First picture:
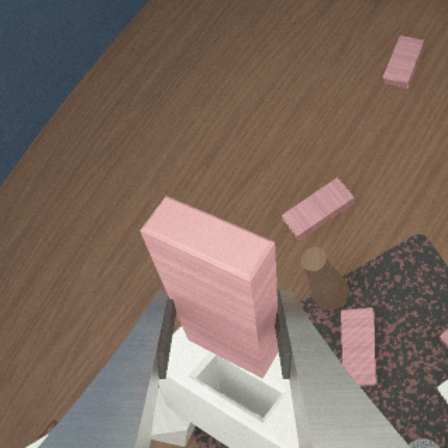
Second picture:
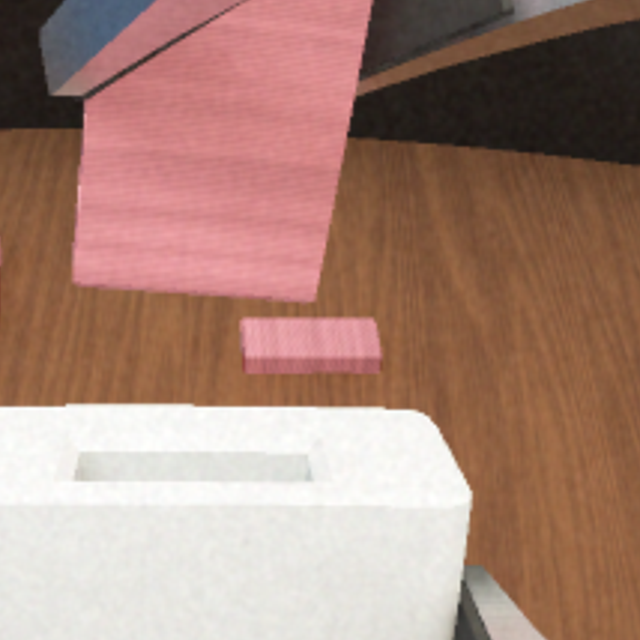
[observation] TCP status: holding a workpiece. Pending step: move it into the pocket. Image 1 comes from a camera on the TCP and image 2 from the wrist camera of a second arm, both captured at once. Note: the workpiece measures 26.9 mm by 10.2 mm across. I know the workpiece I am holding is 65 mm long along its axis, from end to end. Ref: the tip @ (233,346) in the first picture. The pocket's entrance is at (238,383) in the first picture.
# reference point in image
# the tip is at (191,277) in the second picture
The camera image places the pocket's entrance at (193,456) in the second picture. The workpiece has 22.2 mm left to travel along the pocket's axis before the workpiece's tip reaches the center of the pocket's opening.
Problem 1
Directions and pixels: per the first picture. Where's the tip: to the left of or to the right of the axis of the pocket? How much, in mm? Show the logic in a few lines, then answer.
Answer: Tip at (233,346), pocket at (238,383)
Gap along the axis ≈ 22.2 mm
Pushed straight in, it lands at (237,382)
Its miss has a component of 1.1 px to the left
Scale that way ≈ 2.9 px/mm
Offset = 1.1 / 2.9 = 0.4 mm
=> Left, 0.4 mm
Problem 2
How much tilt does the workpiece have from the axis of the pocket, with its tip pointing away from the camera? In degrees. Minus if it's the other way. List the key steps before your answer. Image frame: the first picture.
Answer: Tip at (233,346)
50 mm back along its center line: (213,268)
If it were straight, that would be at (221,228)
The difference has a component of 34.6 px nearer to the camera
At about 2.97 px/mm, that's 34.6 / 2.97 = 11.6 mm
Its back end leans asin(11.6 / 50) = 13° that way, so its tip points further from the camera
=> 13
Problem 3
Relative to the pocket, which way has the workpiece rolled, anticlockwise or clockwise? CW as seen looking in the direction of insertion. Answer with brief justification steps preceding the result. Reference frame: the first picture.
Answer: Across its tip, its midline runs from (199,329) to (268,364)
Matched to the pocket, that would run from (201,326) to (266,367)
So it's rolled about 5° anticlockwise
=> Anticlockwise
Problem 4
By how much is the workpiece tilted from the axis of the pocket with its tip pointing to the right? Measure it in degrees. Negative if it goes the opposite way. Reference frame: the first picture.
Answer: 3
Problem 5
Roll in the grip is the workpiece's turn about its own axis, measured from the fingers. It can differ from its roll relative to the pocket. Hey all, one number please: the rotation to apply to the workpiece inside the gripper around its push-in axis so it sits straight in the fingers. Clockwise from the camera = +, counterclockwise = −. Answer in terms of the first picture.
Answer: -30°
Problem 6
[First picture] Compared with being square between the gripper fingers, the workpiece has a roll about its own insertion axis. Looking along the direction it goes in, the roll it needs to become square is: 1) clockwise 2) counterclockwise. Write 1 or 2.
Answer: 2
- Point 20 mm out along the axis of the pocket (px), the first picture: (235,350)
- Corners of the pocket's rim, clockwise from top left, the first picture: (215,351), (282,390), (262,416), (194,375)
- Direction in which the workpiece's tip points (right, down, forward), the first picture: [0.10, 0.43, 0.90]
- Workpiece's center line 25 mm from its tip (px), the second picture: (219,68)
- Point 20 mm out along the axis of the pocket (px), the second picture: (194,295)
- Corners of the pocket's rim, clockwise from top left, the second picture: (79,438), (307,439), (316,477), (69,475)
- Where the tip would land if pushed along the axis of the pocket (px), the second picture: (190,456)
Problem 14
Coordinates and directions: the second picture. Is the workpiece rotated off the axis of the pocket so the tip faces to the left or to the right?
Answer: Left
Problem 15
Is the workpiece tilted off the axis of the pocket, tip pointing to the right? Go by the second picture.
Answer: No
